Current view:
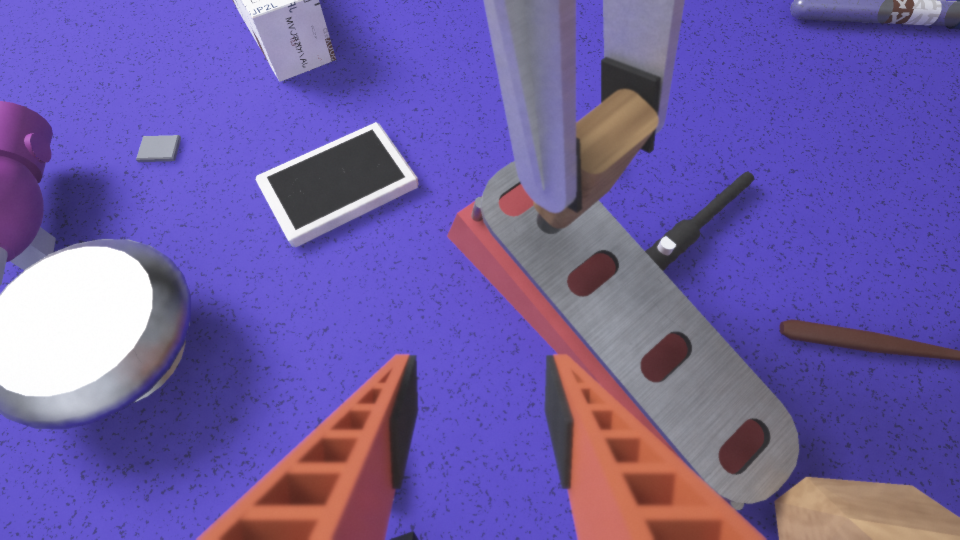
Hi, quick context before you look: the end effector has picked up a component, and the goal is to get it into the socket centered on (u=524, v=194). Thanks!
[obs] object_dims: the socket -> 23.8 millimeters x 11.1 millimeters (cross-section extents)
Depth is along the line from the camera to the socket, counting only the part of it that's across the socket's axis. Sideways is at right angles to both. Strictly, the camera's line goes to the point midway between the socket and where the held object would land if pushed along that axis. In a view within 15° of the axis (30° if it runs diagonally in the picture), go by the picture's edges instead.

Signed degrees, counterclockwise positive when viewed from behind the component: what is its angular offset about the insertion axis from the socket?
+3
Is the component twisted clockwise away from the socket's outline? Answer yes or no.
No
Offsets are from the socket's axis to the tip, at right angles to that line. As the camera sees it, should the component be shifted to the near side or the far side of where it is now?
the far side
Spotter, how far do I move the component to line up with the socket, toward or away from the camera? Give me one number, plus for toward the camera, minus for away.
-5.4 mm
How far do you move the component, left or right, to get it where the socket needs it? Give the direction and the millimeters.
15.5 mm left
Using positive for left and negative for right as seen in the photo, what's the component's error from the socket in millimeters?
-15.5 mm
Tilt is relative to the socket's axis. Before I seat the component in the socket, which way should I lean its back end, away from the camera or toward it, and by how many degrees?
Away from the camera, by 2 degrees.
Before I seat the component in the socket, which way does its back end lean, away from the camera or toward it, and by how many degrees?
Toward the camera, by 2 degrees.
